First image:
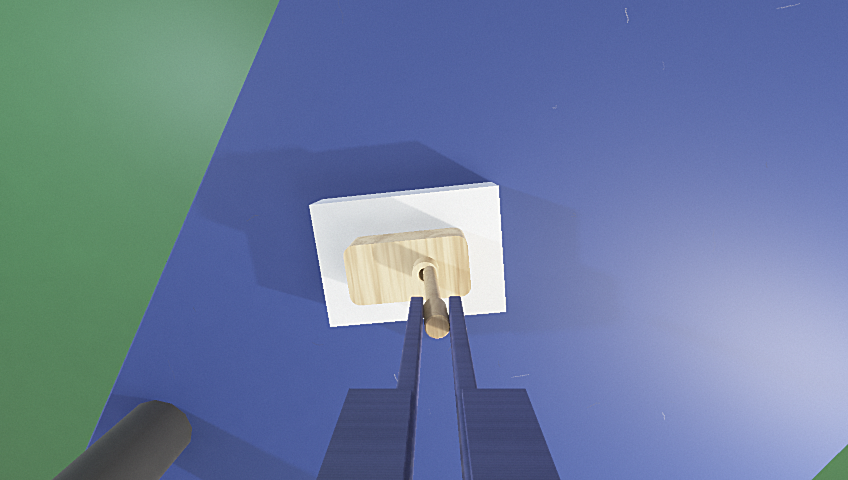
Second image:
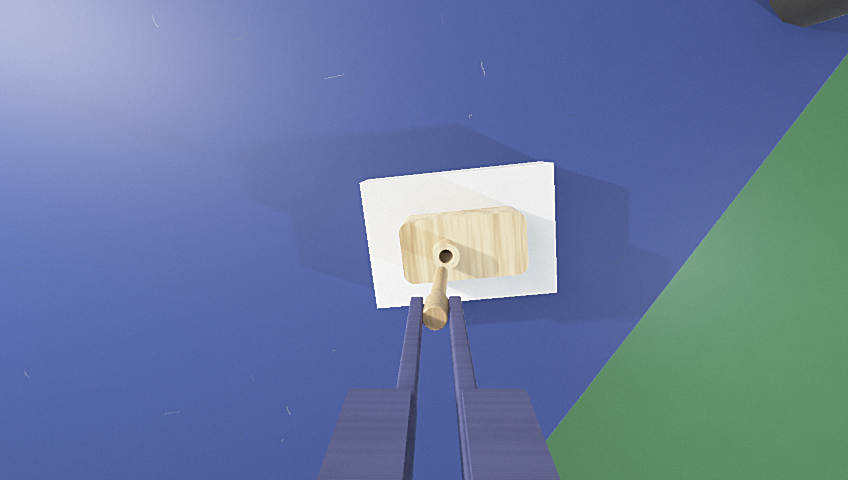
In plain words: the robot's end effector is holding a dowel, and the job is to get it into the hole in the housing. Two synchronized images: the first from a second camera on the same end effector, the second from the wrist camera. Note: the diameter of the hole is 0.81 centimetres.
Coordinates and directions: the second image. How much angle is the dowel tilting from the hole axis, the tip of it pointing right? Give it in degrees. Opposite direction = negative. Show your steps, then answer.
Tip at [441, 272]
50 mm back along its center line: [436, 306]
If it were straight, that would be at [443, 310]
The difference has a component of 7.0 px left
At about 2.43 px/mm, that's 7.0 / 2.43 = 2.9 mm
Its back end leans asin(2.9 / 50) = 3° that way, so its tip points right
Answer: 3
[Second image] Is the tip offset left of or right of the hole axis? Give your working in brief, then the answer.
Tip at [441, 272], hole at [445, 256]
Gap along the axis ≈ 11.6 mm
Pushed straight in, it lands at [441, 266]
Its miss has a component of 5.6 px left
Scale that way ≈ 1.76 px/mm
Offset = 5.6 / 1.76 = 3.2 mm
Answer: left
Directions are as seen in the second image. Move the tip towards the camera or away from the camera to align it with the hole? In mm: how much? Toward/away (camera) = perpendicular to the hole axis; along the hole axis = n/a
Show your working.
The second image: tip at [441, 272], hole at [445, 256]
The first image: tip at [429, 271], hole at [425, 275]
Let g be the gap along the axis, d the offset away from the second image's camera, and s the offset to the right in the second image
s ≈ -3.2 mm
In the second image it looks 8.2 mm out along the axis: 0.27 g + 0.96 d + 0.03 s = 8.2
In the first image it looks -1.8 mm out along the axis: 0.32 g - 0.94 d + 0.15 s = -1.8
Solving: g = 11.6 mm, d = 5.4 mm
Answer: 5.4 mm towards
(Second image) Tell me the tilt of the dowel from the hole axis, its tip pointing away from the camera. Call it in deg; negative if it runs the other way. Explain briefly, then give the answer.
If it were straight, the dowel would be seen about 18° from end-on
It's seen about 16° from end-on
Its back end leans 18 - 16 = 2° towards the camera, so its tip points away from the camera
Answer: 2
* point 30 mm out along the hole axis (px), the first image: [423, 294]
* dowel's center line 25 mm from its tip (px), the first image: [432, 289]
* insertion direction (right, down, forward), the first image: [0.03, -0.23, 0.97]
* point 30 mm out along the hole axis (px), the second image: [447, 273]
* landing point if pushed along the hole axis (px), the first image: [429, 265]
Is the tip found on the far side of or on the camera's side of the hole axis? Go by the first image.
camera's side
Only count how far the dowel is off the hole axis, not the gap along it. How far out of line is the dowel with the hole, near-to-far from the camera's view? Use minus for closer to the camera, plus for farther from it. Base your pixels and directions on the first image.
-5.8 mm
